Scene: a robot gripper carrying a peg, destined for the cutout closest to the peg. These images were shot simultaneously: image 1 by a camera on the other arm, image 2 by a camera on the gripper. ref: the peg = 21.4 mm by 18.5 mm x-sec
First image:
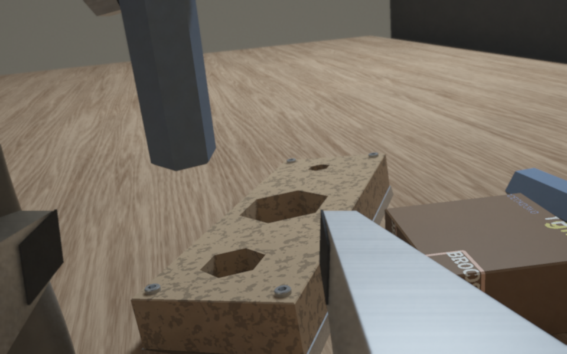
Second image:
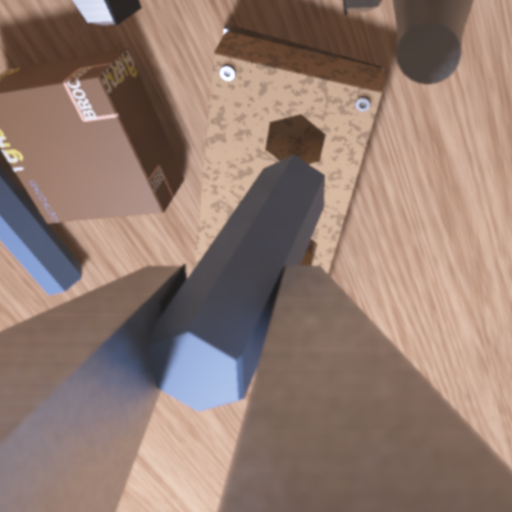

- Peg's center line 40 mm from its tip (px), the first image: (163, 32)
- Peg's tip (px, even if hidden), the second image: (294, 186)
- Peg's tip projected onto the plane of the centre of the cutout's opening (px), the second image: (309, 116)

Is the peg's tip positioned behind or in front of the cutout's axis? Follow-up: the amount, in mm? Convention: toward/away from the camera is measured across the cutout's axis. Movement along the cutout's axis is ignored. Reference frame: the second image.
In front, 11.7 mm

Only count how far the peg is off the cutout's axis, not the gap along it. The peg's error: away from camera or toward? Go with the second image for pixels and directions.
Toward the camera.
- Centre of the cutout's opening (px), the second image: (295, 142)

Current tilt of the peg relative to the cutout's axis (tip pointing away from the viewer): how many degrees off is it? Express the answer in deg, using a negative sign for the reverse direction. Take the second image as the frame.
+8

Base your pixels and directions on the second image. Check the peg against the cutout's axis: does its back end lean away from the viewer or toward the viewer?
Toward
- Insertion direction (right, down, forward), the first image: [0.16, 0.95, 0.28]
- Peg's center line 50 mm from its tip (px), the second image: (243, 281)
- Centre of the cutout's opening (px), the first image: (232, 262)
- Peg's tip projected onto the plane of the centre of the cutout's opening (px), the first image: (211, 277)

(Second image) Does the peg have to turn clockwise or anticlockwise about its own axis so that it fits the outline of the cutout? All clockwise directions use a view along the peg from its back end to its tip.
Clockwise

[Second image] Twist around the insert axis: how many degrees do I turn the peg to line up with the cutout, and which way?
11°, clockwise
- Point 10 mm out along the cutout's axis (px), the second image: (291, 157)

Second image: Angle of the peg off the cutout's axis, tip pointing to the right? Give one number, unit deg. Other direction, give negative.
+8

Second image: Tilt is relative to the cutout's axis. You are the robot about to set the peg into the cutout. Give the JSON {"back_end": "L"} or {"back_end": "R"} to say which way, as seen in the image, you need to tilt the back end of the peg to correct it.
{"back_end": "R"}
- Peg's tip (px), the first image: (184, 157)
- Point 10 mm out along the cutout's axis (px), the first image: (227, 236)
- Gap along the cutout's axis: 42.6 mm
